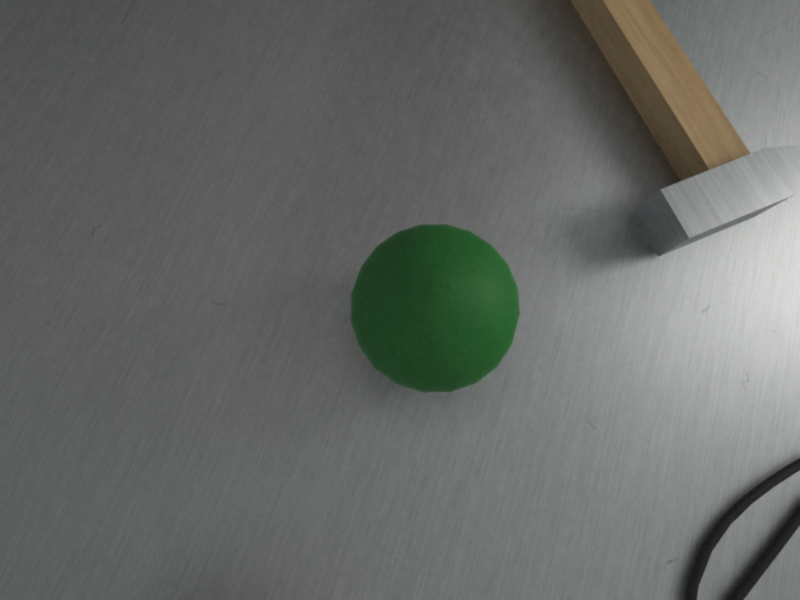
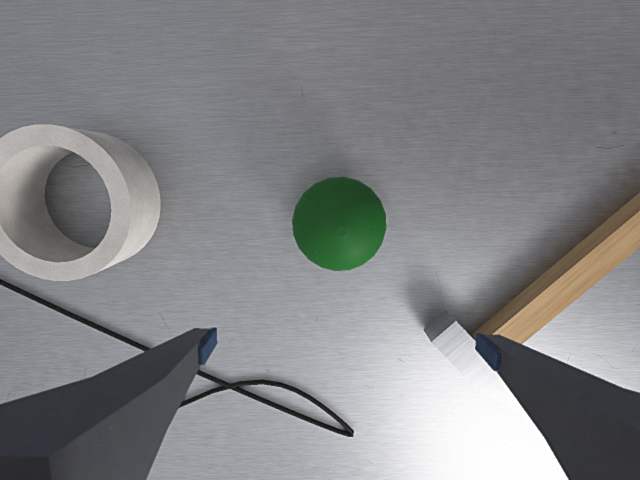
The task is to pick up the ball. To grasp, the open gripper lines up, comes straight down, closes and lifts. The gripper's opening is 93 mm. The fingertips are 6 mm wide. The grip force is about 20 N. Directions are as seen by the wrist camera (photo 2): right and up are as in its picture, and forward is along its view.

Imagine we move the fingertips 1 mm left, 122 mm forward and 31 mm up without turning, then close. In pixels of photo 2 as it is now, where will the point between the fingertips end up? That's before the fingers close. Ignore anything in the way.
(331, 246)

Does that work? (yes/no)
no

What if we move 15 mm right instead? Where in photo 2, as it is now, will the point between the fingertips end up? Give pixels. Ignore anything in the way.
(386, 338)

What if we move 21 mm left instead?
(289, 338)

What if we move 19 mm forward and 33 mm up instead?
(343, 246)

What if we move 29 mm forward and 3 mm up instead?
(341, 315)
